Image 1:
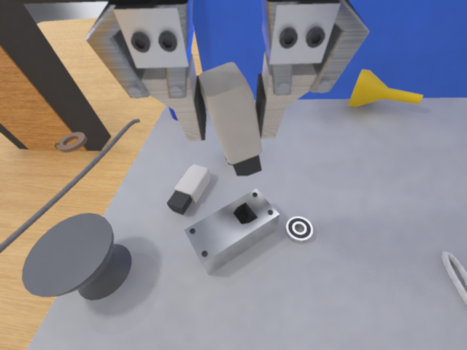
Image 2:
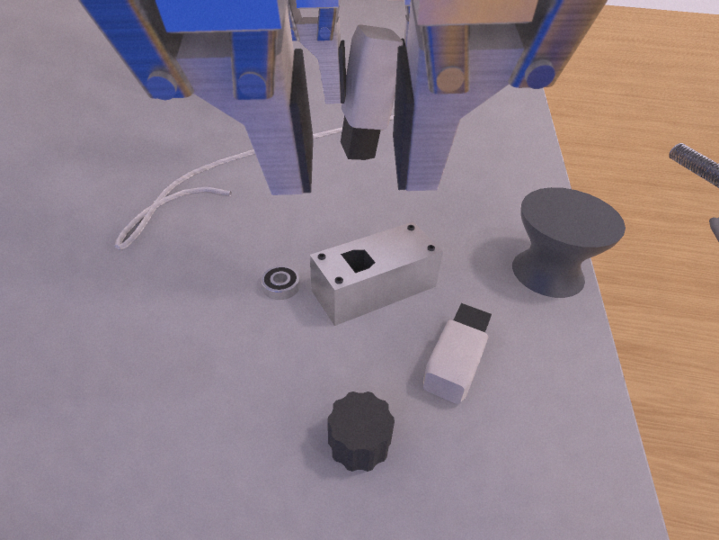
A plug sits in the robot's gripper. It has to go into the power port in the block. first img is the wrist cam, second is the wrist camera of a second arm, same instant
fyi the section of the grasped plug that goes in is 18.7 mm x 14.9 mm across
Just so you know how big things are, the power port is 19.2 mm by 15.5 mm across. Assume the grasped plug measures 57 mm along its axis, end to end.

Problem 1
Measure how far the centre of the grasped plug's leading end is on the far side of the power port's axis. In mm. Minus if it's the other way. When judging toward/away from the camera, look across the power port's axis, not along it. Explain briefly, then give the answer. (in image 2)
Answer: Image 2: tip at (357, 151), power port at (359, 259)
Image 1: tip at (245, 164), power port at (244, 214)
Let g be the gap along the axis, d the offset away from image 2's camera, and s the offset to the right in image 2
s ≈ -3.3 mm
In image 2 it looks 55.4 mm out along the axis: 0.75 g + 0.66 d + 0.01 s = 55.4
In image 1 it looks 30.0 mm out along the axis: 0.5 g - 0.87 d + 0.02 s = 30.0
Solving: g = 69.3 mm, d = 5.3 mm
Answer: 5.3
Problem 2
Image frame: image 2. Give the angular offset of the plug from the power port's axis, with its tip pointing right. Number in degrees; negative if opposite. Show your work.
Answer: Tip at (357, 151)
50 mm back along its center line: (376, 49)
If it were straight, that would be at (361, 49)
The difference has a component of 15.0 px right
At about 2.25 px/mm, that's 15.0 / 2.25 = 6.7 mm
Its rear end leans asin(6.7 / 50) = 8° that way, so its tip points left
Answer: -8
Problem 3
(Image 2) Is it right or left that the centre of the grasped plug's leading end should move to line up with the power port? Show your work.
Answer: Tip at (357, 151), power port at (359, 259)
Gap along the axis ≈ 69.5 mm
Pushed straight in, it lands at (353, 253)
Its miss has a component of 5.4 px left
Scale that way ≈ 1.64 px/mm
Offset = 5.4 / 1.64 = 3.3 mm
Answer: right
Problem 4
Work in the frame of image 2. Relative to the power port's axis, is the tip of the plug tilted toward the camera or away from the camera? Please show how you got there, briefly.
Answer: If it were straight, the plug would be seen about 61° from end-on
It's seen about 65° from end-on
Its rear end leans 65 - 61 = 4° away from the camera, so its tip points toward the camera
Answer: toward
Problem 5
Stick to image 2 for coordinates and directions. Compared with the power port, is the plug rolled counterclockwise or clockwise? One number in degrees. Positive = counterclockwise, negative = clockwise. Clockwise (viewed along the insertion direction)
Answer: -16
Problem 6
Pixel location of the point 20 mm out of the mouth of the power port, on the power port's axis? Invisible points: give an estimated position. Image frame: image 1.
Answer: (243, 201)
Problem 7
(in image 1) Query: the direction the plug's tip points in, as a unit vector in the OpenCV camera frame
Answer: [0.21, 0.58, 0.79]
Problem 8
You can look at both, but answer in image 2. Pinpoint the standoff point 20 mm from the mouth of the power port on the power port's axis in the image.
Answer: (360, 233)
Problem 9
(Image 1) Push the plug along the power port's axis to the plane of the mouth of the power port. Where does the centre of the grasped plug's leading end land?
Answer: (248, 219)
